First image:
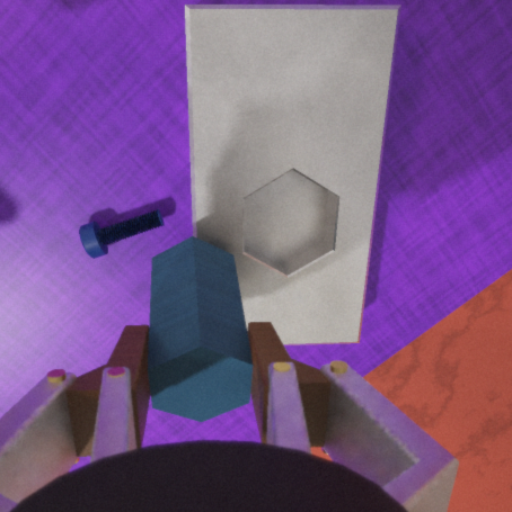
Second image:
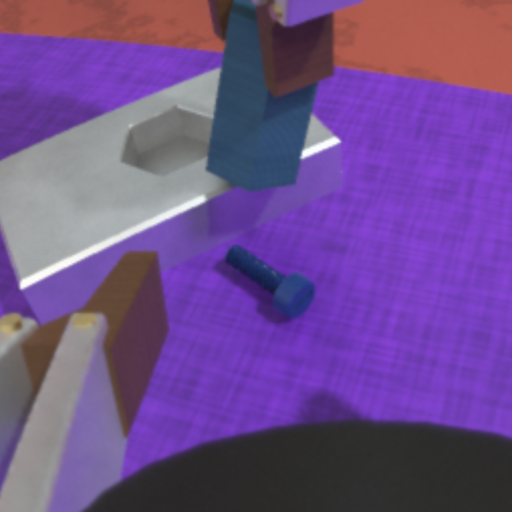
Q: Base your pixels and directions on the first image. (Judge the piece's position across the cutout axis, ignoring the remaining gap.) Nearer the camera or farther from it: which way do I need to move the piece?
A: Nearer the camera.
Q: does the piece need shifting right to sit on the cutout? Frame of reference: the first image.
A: yes
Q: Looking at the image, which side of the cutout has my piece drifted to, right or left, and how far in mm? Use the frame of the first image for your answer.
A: Left, 43.6 mm
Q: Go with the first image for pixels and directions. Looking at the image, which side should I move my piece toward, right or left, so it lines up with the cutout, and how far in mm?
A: Right, 43.6 mm
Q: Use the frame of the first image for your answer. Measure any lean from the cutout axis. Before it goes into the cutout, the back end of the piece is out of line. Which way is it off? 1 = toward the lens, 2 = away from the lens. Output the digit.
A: 2
